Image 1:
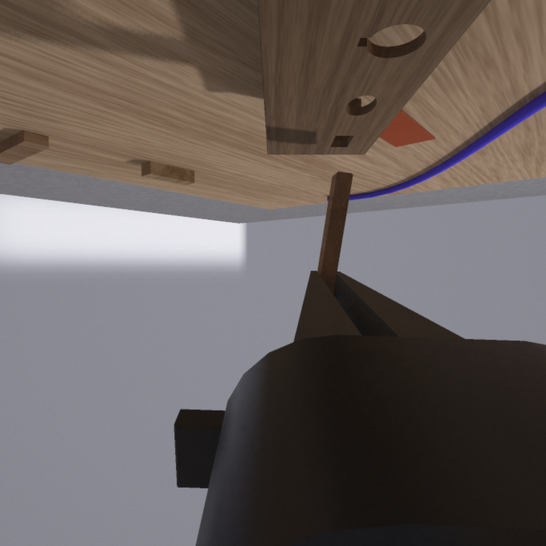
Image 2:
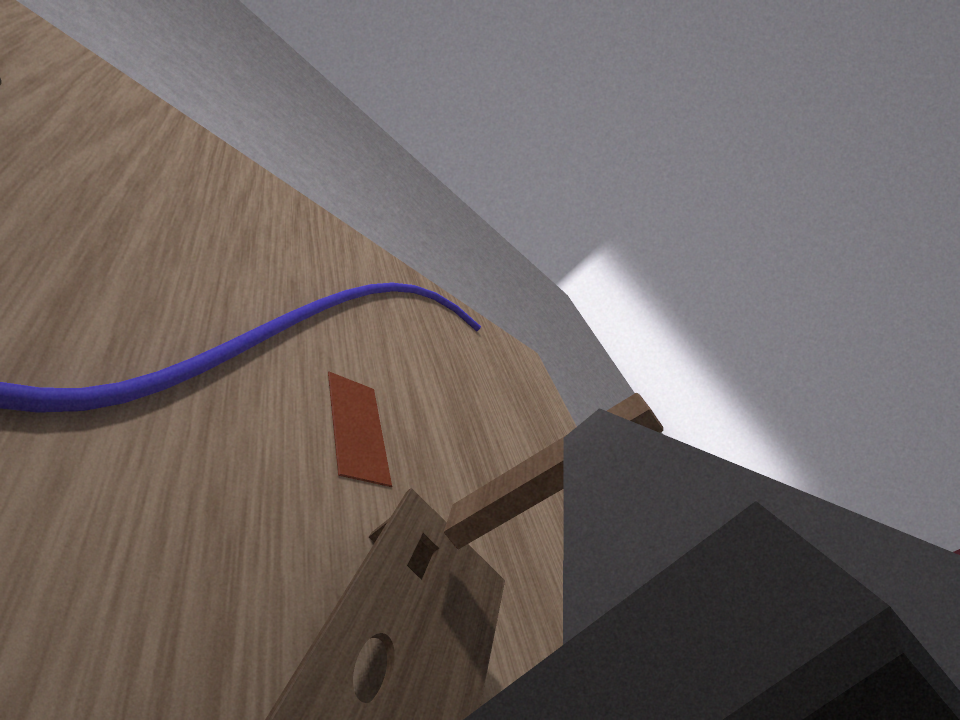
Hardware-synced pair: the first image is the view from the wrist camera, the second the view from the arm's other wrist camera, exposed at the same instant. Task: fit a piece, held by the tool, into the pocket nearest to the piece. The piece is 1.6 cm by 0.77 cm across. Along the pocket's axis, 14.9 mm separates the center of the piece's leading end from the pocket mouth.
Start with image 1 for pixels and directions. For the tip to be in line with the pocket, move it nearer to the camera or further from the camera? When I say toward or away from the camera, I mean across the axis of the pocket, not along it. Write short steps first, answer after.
Image 1: tip at (342, 174), pocket at (341, 141)
Image 2: tip at (453, 526), pocket at (423, 556)
Let g be the gap along the axis, d the offset away from image 1's camera, and s the offset to the right in image 1
s ≈ 0.5 mm
In image 1 it looks 15.2 mm out along the axis: 0.95 g + 0.31 d = 15.2
In image 2 it looks -2.2 mm across the axis (down is positive): -0.53 d - 0.85 s = -2.2
Solving: g = 14.9 mm, d = 3.3 mm
Answer: nearer
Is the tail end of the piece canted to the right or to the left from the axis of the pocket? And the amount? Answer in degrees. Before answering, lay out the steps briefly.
Tip at (342, 174)
50 mm back along its center line: (326, 273)
If it were straight, that would be at (341, 275)
The difference has a component of 14.8 px to the left
At about 1.99 px/mm, that's 14.8 / 1.99 = 7.4 mm
Its tail end leans asin(7.4 / 50) = 9° that way, so its tip points to the right
Answer: left, 9 degrees
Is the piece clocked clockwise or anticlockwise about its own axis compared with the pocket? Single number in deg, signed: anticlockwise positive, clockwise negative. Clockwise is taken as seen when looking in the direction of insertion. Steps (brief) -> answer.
Across its tip, its midline runs from (335, 173) to (348, 175)
Matched to the pocket, that would run from (335, 173) to (348, 175)
So it's rolled about 0°
Answer: 0
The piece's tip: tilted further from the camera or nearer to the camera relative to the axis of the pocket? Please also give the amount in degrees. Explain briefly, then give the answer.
If it were straight, the piece would be seen about 77° from end-on
It's seen about 82° from end-on
Its tail end leans 82 - 77 = 5° further from the camera, so its tip points nearer to the camera
Answer: nearer, 5 degrees
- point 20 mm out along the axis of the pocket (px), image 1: (341, 183)
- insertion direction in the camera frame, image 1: [0.00, -1.00, -0.04]
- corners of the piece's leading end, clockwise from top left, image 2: (451, 507), (462, 521), (455, 547), (443, 532)
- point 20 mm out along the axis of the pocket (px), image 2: (464, 527)
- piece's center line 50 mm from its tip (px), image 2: (580, 451)
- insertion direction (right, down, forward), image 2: [-0.70, 0.62, 0.36]
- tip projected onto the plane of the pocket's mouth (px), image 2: (424, 547)
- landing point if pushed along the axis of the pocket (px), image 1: (342, 143)
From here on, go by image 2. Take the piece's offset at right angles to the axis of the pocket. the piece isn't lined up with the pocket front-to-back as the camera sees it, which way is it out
back, away from the camera
